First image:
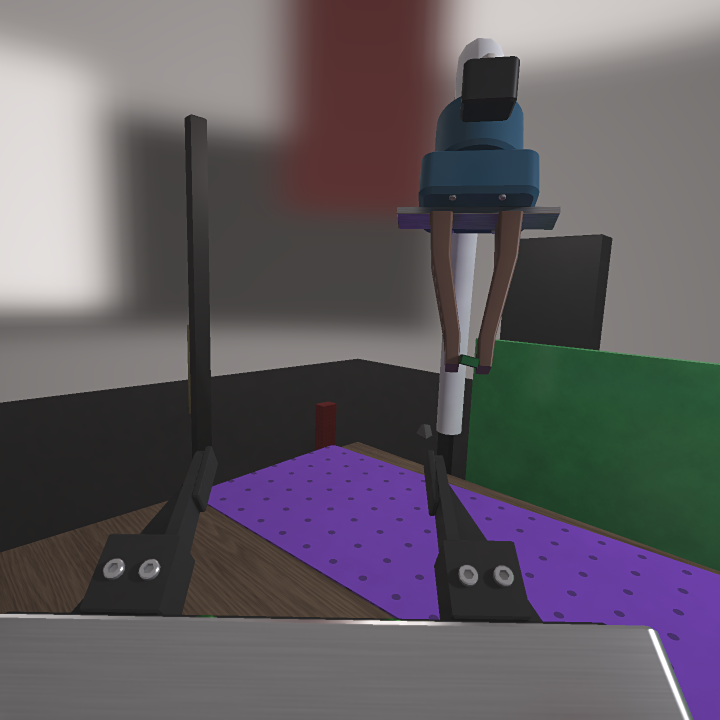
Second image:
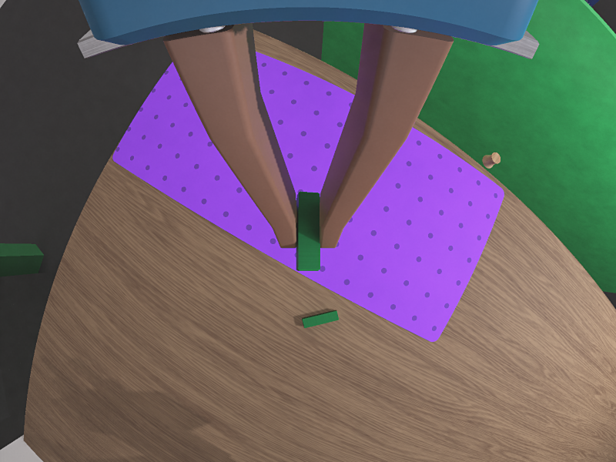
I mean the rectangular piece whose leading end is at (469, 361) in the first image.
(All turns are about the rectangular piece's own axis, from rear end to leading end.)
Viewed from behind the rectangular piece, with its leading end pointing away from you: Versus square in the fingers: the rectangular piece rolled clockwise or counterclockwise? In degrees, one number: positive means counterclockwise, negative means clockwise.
12
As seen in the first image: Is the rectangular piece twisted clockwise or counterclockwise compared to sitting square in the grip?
clockwise
